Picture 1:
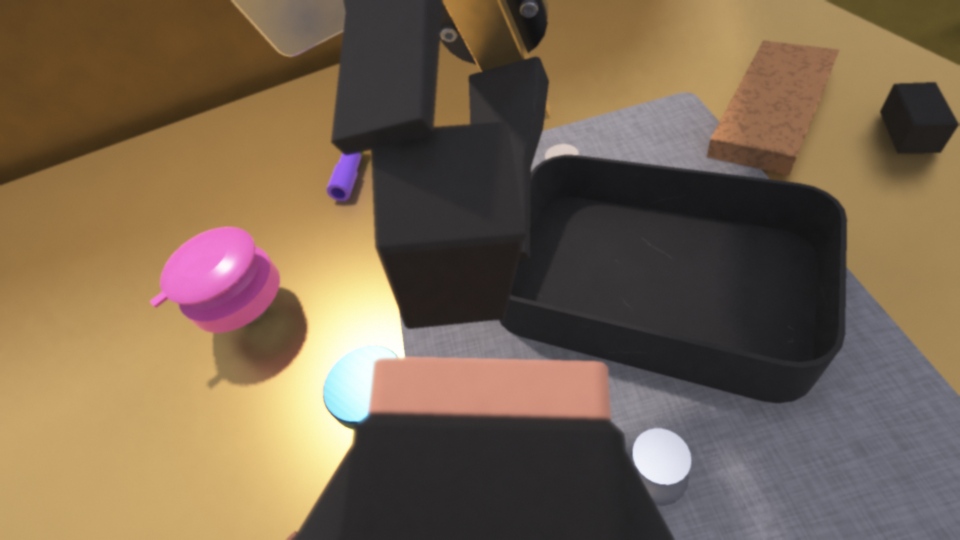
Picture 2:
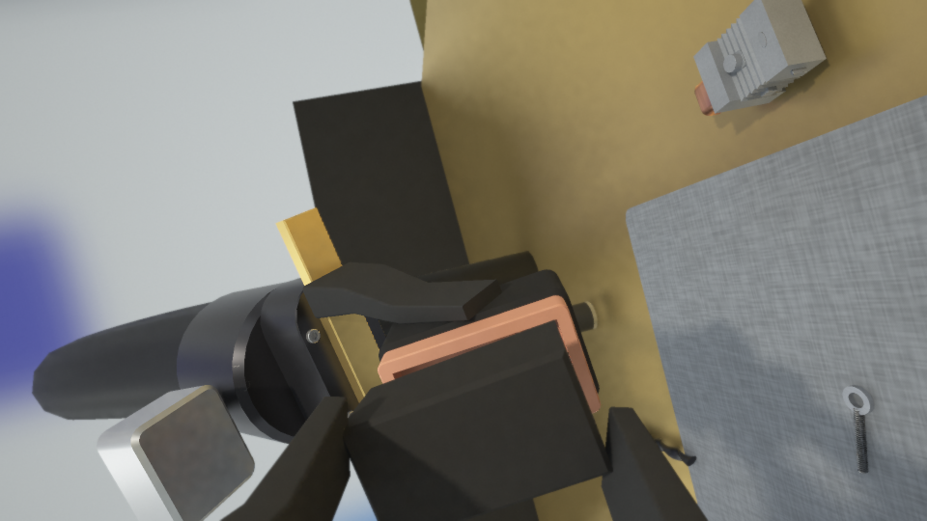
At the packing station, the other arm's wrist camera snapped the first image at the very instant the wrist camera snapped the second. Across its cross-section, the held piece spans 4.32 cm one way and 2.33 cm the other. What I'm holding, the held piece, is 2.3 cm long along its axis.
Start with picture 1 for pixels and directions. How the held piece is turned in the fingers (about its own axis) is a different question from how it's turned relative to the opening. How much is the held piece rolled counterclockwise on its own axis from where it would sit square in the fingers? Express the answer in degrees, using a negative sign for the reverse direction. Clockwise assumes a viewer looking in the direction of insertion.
23.8

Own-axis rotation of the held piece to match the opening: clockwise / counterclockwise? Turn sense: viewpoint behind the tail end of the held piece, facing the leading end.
Clockwise

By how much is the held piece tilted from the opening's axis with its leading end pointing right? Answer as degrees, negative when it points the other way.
8.1

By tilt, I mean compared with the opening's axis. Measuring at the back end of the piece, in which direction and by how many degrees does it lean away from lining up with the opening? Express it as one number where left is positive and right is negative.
+8.1°

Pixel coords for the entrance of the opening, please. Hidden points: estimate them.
(489, 391)

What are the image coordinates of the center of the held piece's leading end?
(454, 293)

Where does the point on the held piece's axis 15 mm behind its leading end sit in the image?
(447, 224)

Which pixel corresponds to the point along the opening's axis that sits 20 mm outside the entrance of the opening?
(491, 286)

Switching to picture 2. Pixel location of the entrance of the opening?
(489, 388)

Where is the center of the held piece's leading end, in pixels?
(480, 401)

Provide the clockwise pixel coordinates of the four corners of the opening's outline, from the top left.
(392, 373), (556, 319), (586, 403), (427, 452)

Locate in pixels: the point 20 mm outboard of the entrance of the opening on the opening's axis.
(490, 433)

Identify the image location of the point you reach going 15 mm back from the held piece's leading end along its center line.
(476, 432)

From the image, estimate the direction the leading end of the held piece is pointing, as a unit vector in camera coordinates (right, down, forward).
[0.09, -0.11, 0.99]

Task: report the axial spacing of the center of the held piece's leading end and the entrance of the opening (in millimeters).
18.4

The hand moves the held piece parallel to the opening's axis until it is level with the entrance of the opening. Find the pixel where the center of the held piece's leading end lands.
(481, 364)

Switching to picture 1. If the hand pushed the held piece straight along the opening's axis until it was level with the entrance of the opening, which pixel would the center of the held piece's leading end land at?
(449, 390)

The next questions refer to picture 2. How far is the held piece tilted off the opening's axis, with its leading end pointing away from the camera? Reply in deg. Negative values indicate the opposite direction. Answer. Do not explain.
7.5

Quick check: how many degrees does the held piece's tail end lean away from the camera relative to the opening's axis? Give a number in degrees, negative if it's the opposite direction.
-7.5
